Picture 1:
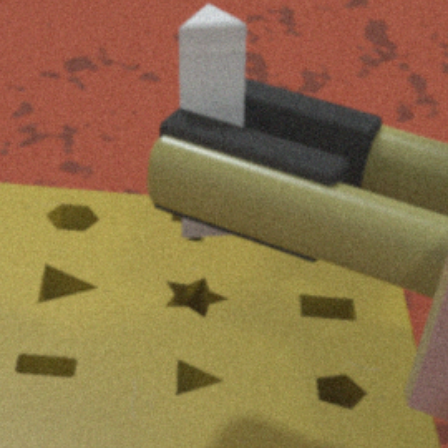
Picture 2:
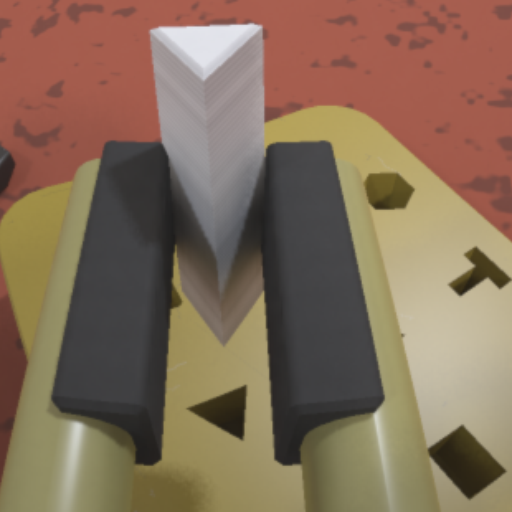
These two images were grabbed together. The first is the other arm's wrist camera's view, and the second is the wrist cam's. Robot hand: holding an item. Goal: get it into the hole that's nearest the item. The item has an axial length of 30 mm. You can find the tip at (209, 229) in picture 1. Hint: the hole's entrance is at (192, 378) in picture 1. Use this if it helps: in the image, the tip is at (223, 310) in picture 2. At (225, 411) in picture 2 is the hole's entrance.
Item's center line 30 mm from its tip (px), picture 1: (211, 17)
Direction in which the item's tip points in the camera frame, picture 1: [0.05, 0.76, 0.65]
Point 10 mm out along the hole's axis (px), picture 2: (225, 384)
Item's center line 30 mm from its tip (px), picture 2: (205, 41)
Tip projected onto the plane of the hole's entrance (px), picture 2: (223, 407)
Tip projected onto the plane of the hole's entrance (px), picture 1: (188, 377)

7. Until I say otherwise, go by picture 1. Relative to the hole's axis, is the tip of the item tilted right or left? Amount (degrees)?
Right, 6°

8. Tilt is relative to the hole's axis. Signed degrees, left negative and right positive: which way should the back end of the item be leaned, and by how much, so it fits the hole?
+6°

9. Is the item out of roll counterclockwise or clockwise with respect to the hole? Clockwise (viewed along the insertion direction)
Clockwise

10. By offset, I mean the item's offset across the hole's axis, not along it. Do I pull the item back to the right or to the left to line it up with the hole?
right

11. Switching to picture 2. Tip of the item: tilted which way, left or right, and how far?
2° to the right

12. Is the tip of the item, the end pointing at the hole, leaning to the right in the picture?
Yes

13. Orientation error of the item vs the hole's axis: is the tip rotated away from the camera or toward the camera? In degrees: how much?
Toward, 6°

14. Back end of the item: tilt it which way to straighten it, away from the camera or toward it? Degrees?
Toward the camera, 6°
